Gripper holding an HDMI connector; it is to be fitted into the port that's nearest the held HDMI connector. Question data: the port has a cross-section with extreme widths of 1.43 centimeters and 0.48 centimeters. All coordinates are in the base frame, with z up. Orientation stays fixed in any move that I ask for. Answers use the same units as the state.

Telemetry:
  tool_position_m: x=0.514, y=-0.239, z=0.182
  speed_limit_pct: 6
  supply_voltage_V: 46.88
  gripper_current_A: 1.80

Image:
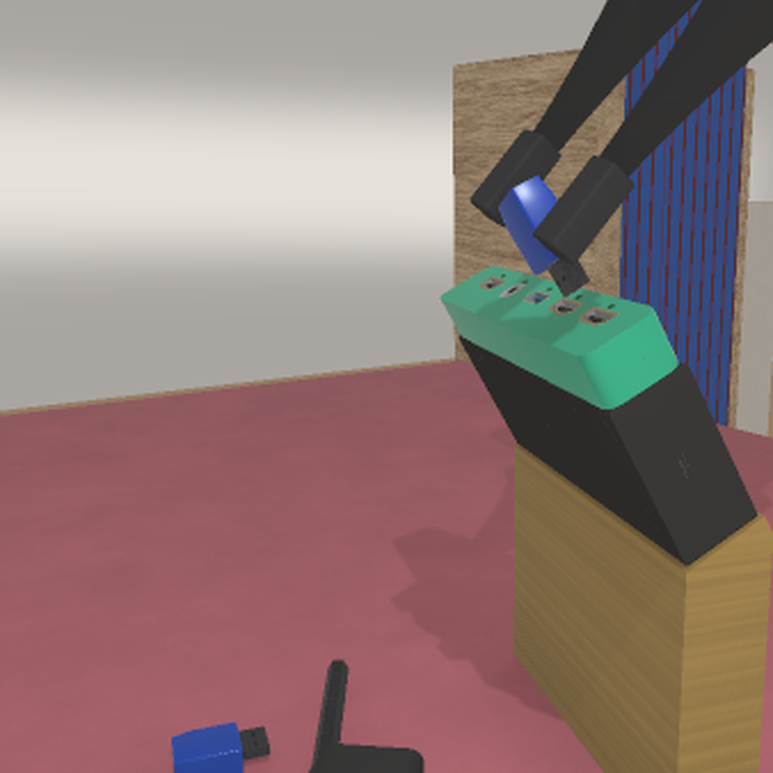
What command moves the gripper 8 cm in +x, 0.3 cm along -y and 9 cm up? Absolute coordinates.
x=0.594, y=-0.242, z=0.272
